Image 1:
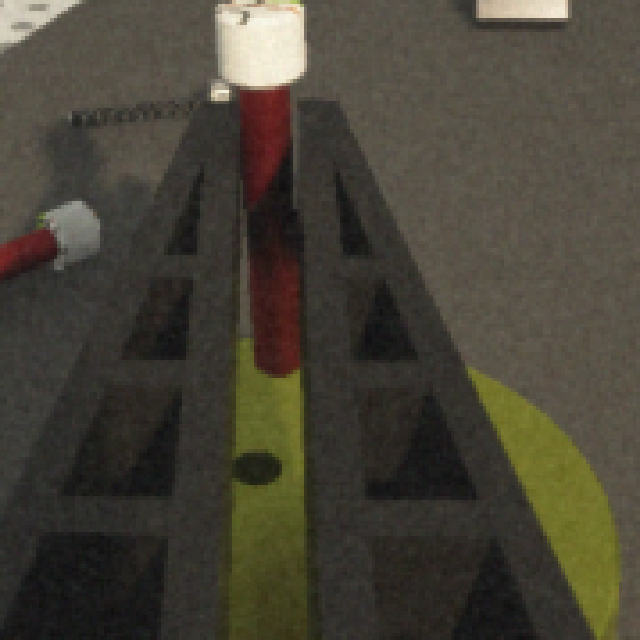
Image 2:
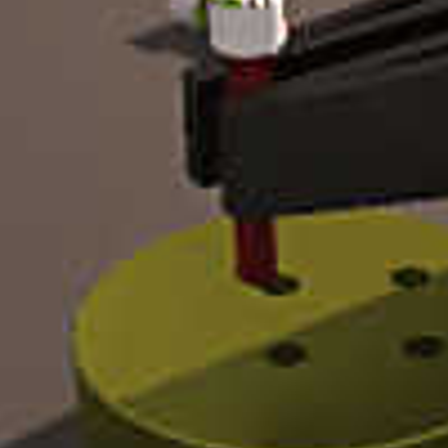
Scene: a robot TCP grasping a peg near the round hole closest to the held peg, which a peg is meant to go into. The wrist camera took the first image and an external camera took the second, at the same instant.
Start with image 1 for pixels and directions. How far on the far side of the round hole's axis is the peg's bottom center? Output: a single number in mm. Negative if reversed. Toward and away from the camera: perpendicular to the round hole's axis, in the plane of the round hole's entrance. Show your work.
Image 1: bottom at (278, 367), round hole at (256, 468)
Image 2: bottom at (256, 279), round hole at (286, 354)
Let g be the gap along the axis, d the offset away from image 1's camera, and s the offset to the right in image 1
s ≈ 2.2 mm
In image 1 it looks 8.4 mm out along the axis: 0.78 g + 0.63 d - 0.01 s = 8.4
In image 2 it looks 8.3 mm out along the axis: 0.85 g - 0.23 d + 0.48 s = 8.3
Solving: g = 9.1 mm, d = 2.1 mm
So: 2.1

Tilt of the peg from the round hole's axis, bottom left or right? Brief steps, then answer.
Bottom at (278, 367)
30 mm back along its center line: (261, 62)
If it were straight, that would be at (272, 64)
The difference has a component of 11.0 px left
At about 11.69 px/mm, that's 11.0 / 11.69 = 0.9 mm
Its top leans asin(0.9 / 30) = 2° that way, so its bottom points right
So: Right

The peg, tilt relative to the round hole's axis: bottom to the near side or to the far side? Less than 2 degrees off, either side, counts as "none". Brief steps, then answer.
Bottom at (278, 367)
30 mm back along its center line: (261, 62)
If it were straight, that would be at (272, 64)
The difference has a component of 2.6 px to the far side
At about 4.96 px/mm, that's 2.6 / 4.96 = 0.5 mm
Its top leans asin(0.5 / 30) = 1° that way, so its bottom points to the near side
So: none
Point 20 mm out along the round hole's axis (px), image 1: (251, 275)
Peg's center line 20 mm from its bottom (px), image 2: (250, 119)
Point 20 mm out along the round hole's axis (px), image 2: (280, 195)
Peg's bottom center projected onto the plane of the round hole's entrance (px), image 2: (259, 350)
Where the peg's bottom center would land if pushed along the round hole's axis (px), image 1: (280, 452)
